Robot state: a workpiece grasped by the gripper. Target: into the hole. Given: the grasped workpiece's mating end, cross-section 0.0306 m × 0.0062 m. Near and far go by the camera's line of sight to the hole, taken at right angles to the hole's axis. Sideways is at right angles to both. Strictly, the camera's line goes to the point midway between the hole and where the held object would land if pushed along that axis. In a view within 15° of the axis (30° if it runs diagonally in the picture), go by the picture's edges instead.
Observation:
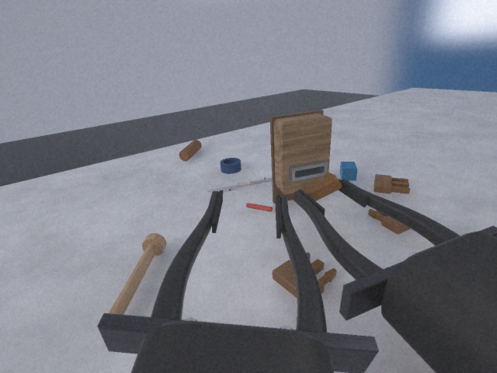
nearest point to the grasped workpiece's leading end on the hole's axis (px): (321,180)

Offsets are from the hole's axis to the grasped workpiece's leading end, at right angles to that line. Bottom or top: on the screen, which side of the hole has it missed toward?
bottom

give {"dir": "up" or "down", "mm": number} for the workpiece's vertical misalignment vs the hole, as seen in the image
{"dir": "down", "mm": 3.8}
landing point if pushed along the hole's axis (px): (305,173)
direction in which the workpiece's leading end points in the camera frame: [0.15, -0.27, 0.95]
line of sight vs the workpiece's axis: 15.3°
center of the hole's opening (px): (310,171)
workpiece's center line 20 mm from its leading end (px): (318,187)

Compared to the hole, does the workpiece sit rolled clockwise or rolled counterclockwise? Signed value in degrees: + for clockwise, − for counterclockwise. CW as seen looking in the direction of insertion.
-27.1

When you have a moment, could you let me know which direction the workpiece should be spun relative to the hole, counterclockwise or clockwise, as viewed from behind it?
Clockwise

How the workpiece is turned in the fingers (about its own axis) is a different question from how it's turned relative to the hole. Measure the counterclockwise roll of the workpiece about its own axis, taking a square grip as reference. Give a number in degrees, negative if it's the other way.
23.2

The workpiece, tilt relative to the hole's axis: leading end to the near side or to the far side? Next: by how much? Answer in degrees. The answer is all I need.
25.4° to the far side

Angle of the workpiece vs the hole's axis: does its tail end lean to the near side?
yes
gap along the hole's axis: 21.7 mm

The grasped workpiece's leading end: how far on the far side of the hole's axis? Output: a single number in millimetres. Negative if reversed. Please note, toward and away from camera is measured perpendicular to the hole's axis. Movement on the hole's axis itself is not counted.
-3.4

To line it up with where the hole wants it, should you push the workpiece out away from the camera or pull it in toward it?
Push out
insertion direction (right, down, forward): [-0.28, -0.40, 0.87]
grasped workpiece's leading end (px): (316,181)
